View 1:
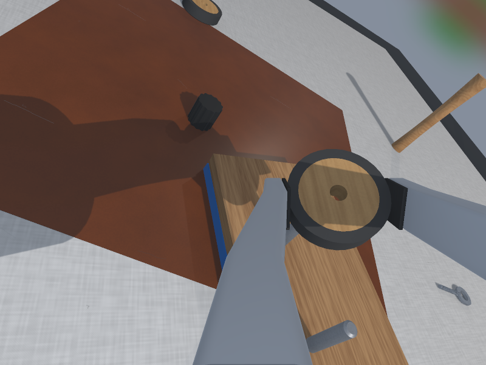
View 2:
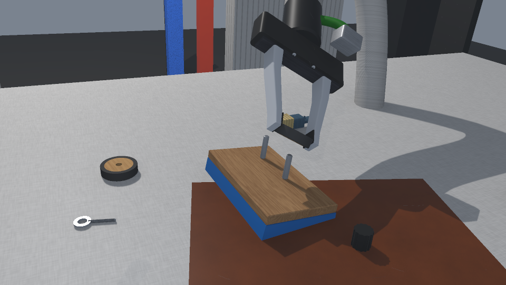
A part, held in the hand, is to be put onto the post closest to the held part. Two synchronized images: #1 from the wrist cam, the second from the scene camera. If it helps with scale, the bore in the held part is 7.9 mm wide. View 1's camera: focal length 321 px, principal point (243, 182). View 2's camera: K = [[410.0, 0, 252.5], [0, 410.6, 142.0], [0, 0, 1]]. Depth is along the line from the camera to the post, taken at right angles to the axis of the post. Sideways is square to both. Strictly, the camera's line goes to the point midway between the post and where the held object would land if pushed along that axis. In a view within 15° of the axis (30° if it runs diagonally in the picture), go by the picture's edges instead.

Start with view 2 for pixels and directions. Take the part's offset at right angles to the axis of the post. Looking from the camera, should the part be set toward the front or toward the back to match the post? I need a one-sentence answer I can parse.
It should be set toward the front.
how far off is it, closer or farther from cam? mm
farther, 3.4 mm
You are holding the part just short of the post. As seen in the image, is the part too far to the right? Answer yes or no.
No
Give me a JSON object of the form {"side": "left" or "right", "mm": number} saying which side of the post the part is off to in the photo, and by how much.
{"side": "left", "mm": 2.2}
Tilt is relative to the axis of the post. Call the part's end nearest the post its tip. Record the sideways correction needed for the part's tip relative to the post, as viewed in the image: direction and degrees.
Right, 16°
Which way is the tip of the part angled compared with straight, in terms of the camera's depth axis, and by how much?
Toward the camera, 23°
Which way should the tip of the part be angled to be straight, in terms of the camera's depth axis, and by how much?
Away from the camera, 23°
